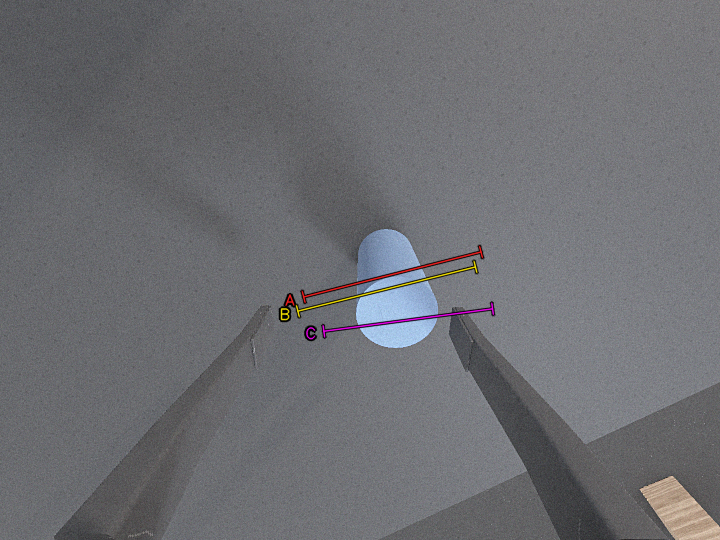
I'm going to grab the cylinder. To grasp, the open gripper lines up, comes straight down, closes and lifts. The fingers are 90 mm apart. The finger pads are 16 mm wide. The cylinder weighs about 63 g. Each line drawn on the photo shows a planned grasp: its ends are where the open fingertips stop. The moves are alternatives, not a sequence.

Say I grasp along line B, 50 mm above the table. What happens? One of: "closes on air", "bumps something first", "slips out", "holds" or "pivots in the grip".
holds

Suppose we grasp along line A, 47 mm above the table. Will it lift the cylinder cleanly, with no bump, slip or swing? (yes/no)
yes
